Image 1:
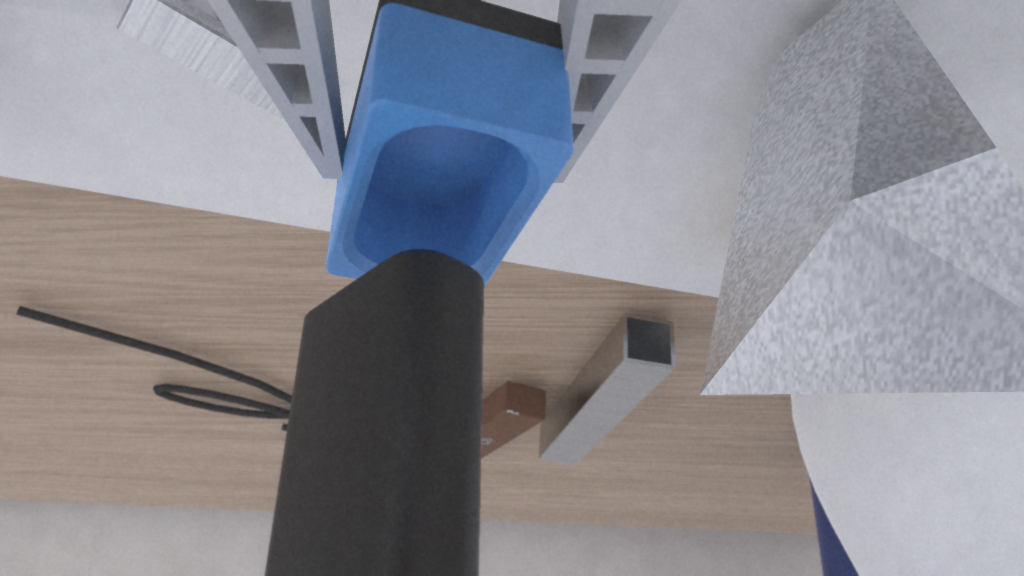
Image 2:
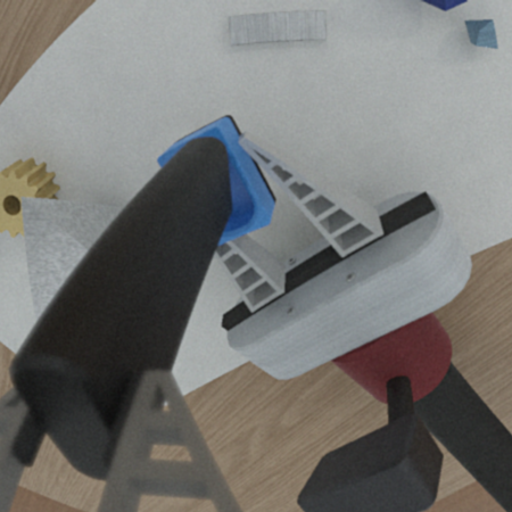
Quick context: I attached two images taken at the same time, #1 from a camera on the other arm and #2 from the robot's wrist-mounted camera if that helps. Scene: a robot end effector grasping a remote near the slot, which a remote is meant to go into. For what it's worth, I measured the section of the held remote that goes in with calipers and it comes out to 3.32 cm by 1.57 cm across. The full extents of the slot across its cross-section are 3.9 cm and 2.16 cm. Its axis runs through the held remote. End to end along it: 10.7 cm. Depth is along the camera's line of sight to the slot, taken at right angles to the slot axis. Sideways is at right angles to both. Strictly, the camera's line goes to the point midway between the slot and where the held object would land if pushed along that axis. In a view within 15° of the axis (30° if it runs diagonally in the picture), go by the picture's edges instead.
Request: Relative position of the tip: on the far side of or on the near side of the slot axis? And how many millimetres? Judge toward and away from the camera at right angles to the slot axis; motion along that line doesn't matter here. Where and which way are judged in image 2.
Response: 7.5 mm to the near side
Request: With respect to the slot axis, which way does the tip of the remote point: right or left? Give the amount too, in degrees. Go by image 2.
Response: 0 degrees
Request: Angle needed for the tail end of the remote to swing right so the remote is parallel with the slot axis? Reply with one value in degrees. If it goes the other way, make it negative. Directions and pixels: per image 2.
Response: 0
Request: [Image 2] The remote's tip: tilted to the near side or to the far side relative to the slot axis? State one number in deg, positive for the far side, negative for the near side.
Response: 0
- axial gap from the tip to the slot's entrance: 10.7 mm
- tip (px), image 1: (390,297)
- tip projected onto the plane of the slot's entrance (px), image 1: (395,238)
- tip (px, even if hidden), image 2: (208,180)
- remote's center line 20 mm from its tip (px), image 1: (379,424)
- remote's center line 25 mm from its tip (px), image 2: (190,208)
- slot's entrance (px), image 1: (434,219)
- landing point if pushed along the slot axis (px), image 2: (215,170)
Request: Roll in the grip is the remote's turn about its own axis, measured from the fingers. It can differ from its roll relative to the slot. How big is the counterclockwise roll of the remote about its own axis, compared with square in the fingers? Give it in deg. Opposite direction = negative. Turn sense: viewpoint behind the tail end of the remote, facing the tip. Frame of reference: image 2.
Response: 0
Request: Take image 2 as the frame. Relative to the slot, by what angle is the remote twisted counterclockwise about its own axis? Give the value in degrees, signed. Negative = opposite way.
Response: -23
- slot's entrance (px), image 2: (214,190)
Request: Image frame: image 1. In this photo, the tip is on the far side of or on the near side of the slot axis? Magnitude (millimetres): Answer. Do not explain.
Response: 6.1 mm to the far side
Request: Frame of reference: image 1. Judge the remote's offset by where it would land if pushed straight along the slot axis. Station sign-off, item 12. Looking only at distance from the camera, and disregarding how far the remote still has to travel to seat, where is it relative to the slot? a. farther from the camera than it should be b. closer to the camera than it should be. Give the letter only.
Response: a
